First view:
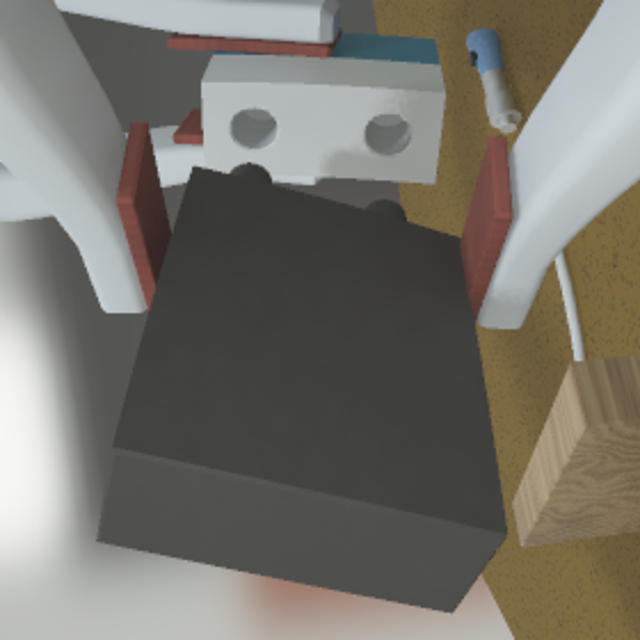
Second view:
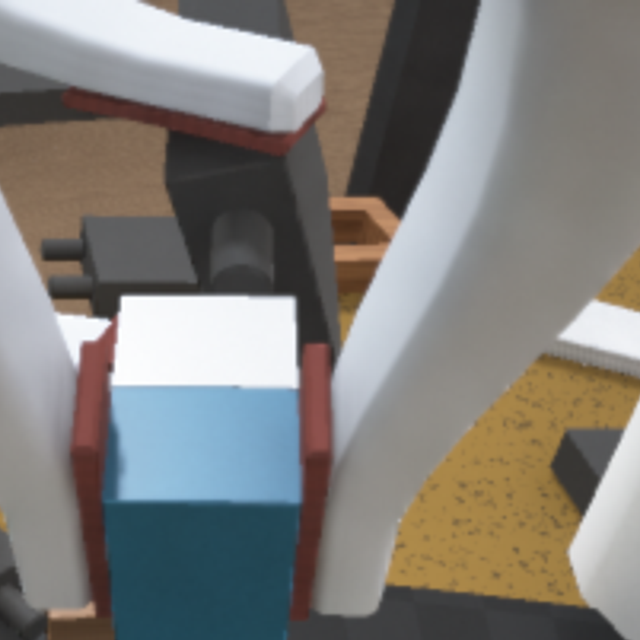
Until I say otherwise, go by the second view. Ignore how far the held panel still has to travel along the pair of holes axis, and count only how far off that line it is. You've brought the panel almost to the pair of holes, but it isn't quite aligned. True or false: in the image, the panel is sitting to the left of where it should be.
False
